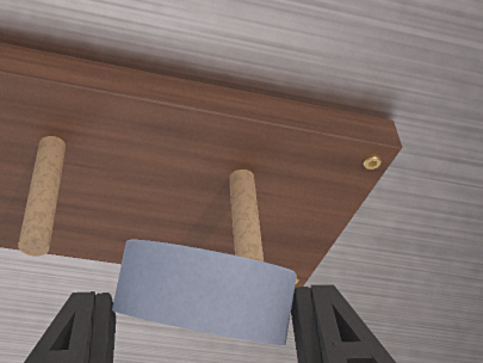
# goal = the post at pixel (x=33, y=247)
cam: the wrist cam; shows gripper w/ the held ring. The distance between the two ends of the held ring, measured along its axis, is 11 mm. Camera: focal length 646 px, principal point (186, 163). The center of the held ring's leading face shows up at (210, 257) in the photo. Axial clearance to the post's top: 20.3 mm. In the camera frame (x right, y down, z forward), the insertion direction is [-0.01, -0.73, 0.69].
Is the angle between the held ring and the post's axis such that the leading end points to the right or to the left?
right
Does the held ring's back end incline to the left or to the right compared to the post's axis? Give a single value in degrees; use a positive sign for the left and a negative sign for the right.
7.3
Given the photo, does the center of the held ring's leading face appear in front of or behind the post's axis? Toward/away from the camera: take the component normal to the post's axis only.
in front
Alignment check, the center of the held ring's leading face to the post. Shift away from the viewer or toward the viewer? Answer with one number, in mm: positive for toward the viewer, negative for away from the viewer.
-29.3
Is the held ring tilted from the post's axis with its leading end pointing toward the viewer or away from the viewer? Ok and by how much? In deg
toward, 33.0 degrees
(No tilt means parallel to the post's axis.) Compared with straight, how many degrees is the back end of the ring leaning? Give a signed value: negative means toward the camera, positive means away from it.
+33.0°
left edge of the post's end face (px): (18, 246)
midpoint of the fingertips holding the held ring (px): (202, 301)
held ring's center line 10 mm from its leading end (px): (198, 322)
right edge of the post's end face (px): (49, 248)
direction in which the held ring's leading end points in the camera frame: [0.19, -0.96, 0.20]
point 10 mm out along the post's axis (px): (26, 289)
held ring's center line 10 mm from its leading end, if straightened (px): (213, 314)
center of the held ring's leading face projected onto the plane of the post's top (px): (206, 161)
